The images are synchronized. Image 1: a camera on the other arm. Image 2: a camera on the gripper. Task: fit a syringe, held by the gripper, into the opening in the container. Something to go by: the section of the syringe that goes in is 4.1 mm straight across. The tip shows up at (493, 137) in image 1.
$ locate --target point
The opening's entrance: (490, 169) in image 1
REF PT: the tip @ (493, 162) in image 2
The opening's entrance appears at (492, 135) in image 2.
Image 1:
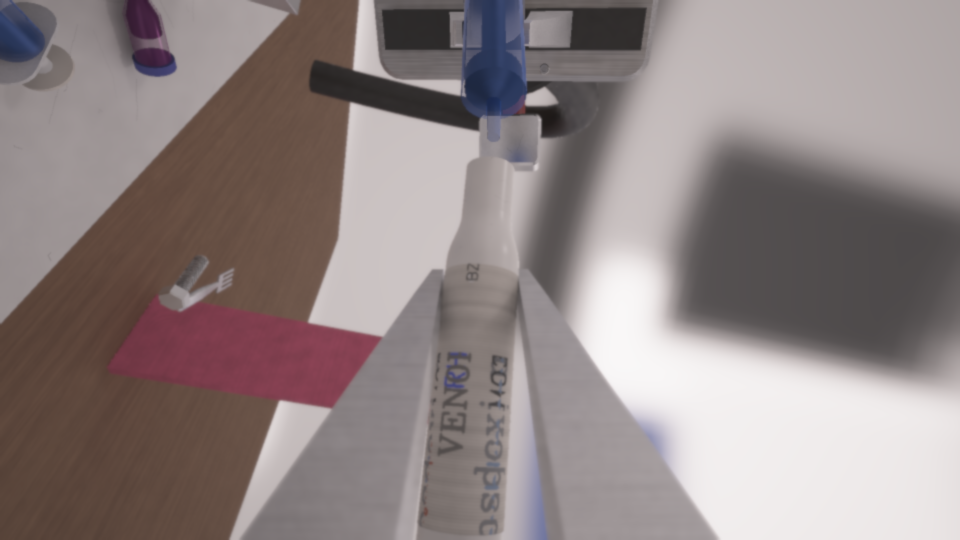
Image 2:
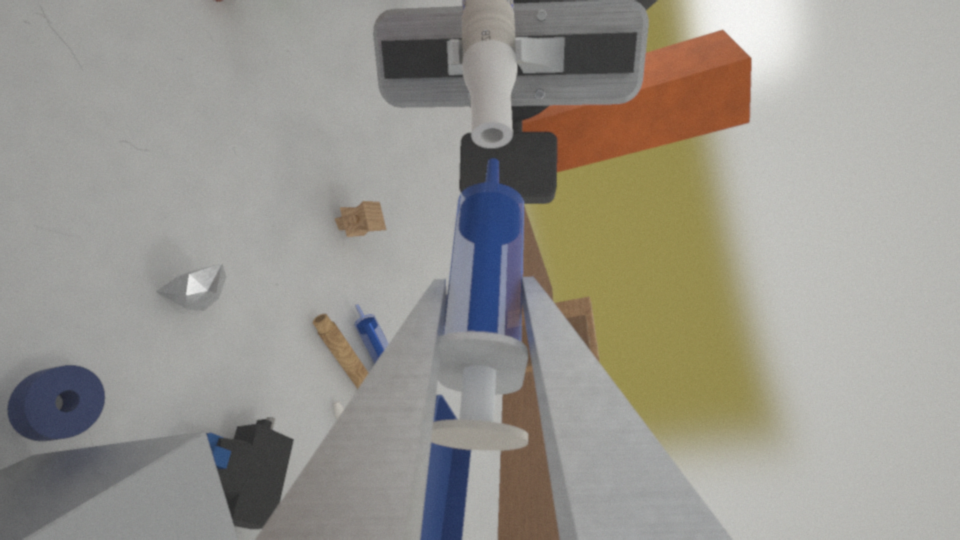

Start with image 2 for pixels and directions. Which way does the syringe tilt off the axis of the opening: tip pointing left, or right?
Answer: Right
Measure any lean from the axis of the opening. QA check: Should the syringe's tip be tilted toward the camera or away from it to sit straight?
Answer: The tip should be tilted 9° toward the camera.
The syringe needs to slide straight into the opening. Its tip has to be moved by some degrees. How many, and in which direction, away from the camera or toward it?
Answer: 9 degrees, toward the camera.
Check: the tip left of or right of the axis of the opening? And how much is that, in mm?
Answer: 0.2 mm right
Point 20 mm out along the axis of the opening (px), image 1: (495, 104)
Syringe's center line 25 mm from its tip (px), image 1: (493, 72)
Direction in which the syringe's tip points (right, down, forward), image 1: [-0.01, 0.88, -0.47]
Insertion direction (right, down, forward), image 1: [-0.08, 0.94, -0.32]
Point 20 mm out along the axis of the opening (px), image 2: (494, 193)
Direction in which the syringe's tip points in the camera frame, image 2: [0.06, -0.86, 0.51]
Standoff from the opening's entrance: 9.4 mm
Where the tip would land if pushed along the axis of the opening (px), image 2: (492, 135)
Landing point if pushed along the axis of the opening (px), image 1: (491, 169)
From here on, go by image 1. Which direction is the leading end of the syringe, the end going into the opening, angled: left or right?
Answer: right
